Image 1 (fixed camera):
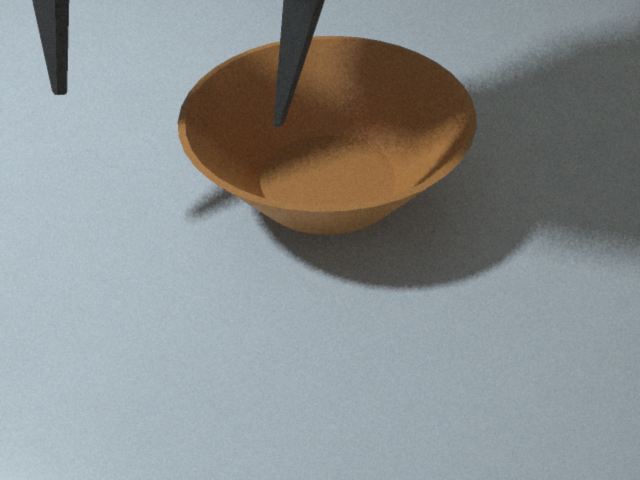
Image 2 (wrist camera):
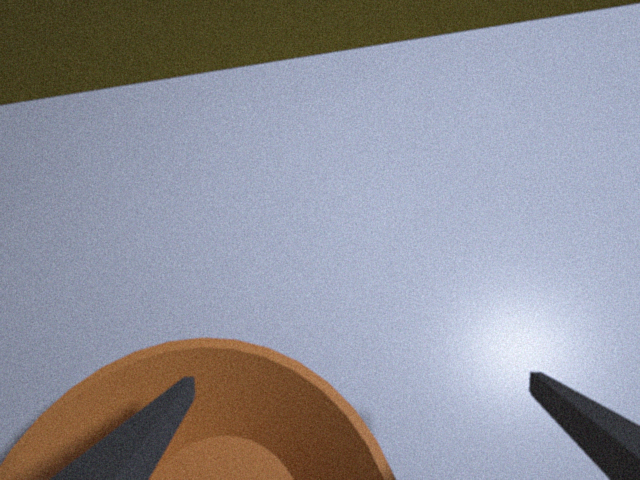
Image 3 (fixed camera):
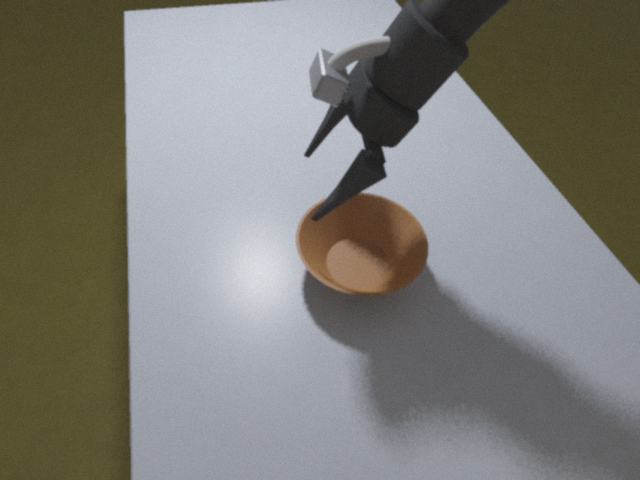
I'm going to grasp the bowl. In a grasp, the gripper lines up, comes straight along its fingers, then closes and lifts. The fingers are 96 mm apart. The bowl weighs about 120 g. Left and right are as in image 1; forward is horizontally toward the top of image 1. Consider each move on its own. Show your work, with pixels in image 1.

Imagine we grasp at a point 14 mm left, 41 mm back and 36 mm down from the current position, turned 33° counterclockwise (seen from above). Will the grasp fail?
Open fingertips: [9, 272] and [246, 215]
Their height above the table: 37 mm
Way in: a finger hits the bowl at [240, 190].
Answer: Yes

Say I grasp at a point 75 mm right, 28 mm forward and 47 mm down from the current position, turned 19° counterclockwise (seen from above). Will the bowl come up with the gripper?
Open fingertips: [246, 159] and [440, 146]
Their height above the table: 26 mm
Way in: a finger hits the bowl at [443, 121].
Answer: No
